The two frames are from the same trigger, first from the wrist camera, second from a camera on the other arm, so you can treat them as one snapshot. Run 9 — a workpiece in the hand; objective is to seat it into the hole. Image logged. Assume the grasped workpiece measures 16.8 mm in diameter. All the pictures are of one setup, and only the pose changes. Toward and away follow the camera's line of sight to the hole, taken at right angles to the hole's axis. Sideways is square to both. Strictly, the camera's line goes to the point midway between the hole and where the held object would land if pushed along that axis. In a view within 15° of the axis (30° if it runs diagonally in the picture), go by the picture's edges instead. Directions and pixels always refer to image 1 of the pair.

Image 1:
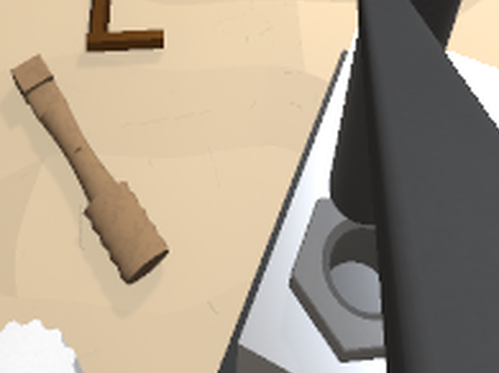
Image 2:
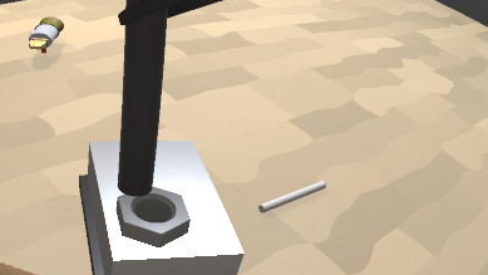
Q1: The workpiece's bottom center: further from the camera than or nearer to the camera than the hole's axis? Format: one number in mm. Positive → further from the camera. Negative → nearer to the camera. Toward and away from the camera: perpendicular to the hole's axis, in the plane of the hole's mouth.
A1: 15.4
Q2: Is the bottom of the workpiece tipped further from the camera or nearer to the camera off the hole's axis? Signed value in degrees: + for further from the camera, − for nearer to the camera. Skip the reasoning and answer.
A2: -3
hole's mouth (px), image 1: (368, 265)

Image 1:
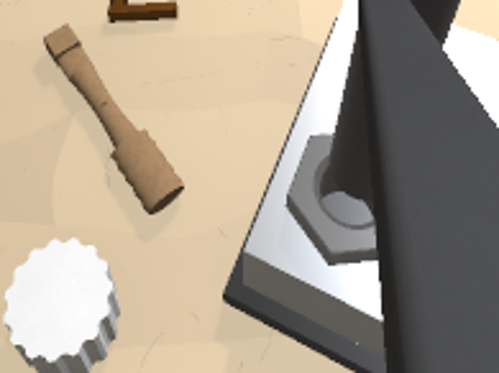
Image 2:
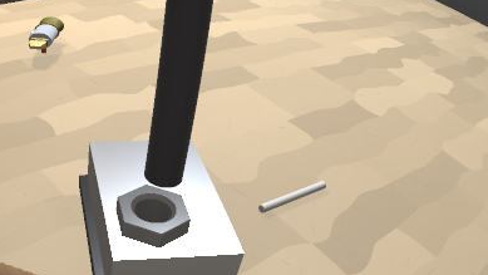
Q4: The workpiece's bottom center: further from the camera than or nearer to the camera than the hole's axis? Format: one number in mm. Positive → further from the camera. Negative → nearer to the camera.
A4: -2.7
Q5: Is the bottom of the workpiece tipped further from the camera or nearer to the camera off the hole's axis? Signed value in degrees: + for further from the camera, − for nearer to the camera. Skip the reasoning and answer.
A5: 0
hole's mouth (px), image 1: (352, 187)

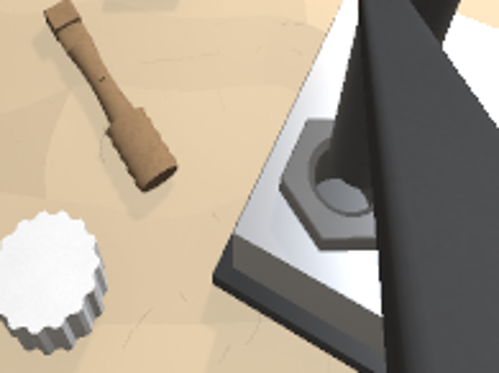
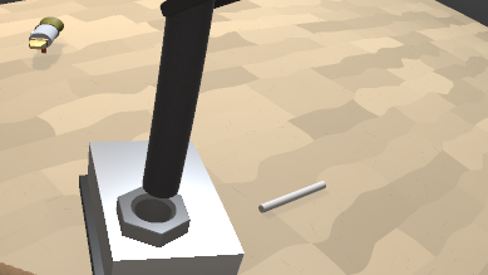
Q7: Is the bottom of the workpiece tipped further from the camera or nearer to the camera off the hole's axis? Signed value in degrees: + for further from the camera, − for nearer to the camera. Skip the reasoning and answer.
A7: 2
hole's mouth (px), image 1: (348, 174)

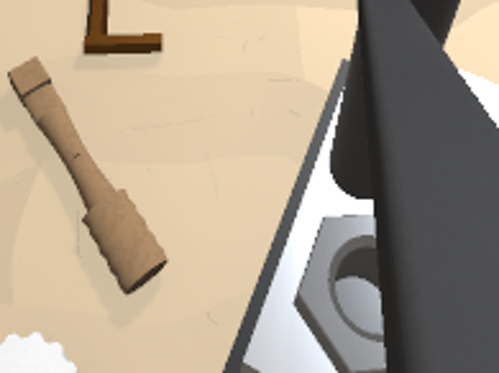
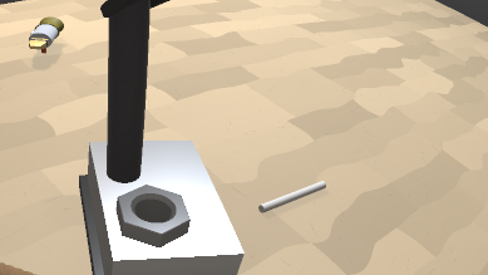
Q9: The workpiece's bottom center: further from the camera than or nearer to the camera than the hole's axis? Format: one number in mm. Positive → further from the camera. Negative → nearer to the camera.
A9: 21.5
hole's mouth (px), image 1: (374, 286)

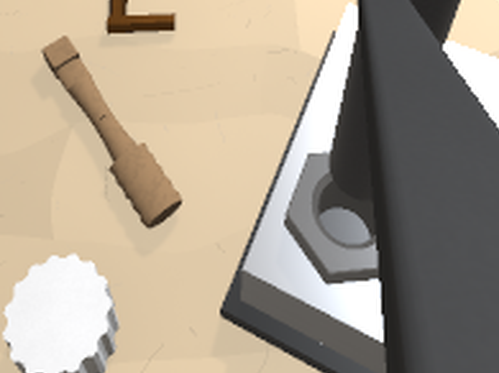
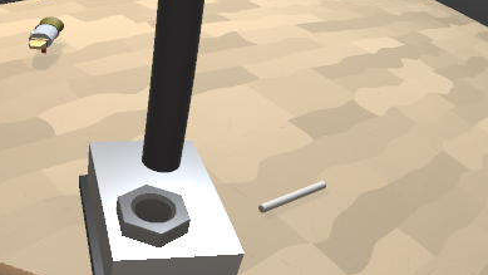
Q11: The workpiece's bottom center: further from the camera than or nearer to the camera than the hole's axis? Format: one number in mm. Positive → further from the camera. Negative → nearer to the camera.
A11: 0.0
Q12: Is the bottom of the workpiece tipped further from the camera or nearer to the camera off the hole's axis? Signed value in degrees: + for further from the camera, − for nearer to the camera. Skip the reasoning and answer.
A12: 0
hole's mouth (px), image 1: (350, 207)
